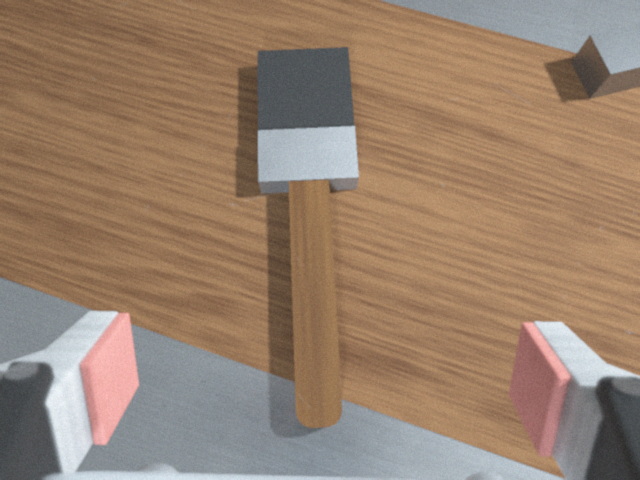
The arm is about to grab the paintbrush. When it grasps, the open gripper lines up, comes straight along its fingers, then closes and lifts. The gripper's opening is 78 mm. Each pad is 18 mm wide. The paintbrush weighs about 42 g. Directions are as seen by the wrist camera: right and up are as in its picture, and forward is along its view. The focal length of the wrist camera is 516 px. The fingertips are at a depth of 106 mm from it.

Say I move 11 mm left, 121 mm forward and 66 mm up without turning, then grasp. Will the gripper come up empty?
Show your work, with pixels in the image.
Open fingertips: [209, 141] and [386, 144]
Their height above the table: 21 mm
Way in: clear.
Between the pads: nothing. They close 3 mm short of it.
Answer: Yes.

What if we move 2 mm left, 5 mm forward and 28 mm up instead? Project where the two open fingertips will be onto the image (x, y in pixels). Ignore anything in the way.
[133, 214] and [496, 222]

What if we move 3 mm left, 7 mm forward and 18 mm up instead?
[135, 261] and [489, 269]

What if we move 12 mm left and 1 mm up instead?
[74, 346] and [453, 356]

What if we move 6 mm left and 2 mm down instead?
[104, 359] and [482, 368]

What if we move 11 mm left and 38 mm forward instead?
[144, 321] and [423, 328]
